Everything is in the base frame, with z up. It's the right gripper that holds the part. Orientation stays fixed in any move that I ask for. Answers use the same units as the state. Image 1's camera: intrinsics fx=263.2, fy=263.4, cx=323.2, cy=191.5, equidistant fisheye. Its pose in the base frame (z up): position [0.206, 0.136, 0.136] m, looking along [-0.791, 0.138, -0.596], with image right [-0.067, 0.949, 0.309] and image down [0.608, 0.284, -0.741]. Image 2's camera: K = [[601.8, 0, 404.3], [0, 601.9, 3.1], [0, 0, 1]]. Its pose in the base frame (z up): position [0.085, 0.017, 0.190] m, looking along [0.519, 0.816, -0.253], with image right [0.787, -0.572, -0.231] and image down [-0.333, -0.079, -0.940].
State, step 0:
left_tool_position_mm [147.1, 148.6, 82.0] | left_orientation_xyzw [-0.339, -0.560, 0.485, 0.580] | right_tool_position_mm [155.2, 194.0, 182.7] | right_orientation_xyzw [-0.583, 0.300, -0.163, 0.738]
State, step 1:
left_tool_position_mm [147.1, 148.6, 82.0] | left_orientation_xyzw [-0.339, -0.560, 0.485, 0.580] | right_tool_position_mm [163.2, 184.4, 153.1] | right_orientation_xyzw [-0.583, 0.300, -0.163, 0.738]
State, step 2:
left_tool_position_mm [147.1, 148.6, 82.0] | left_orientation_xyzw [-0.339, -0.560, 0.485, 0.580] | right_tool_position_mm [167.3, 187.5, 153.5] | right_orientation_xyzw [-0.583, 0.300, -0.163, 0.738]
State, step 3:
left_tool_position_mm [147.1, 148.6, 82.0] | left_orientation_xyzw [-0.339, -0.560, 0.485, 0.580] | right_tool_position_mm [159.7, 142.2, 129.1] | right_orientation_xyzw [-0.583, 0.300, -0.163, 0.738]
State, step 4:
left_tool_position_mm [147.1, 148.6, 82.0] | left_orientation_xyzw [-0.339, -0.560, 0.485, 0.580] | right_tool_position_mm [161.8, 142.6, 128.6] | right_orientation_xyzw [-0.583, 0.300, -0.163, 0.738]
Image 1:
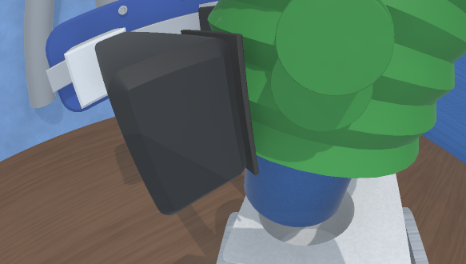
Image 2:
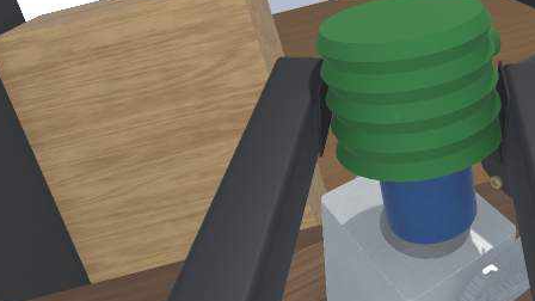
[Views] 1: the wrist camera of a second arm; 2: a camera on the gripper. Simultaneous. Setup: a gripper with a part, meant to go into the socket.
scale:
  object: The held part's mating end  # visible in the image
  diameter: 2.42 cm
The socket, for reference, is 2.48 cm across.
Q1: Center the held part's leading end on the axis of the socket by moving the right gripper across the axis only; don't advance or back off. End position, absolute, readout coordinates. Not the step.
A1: [162.2, 145.7, 129.5]
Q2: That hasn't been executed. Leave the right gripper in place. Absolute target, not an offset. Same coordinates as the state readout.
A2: [161.8, 142.6, 128.6]
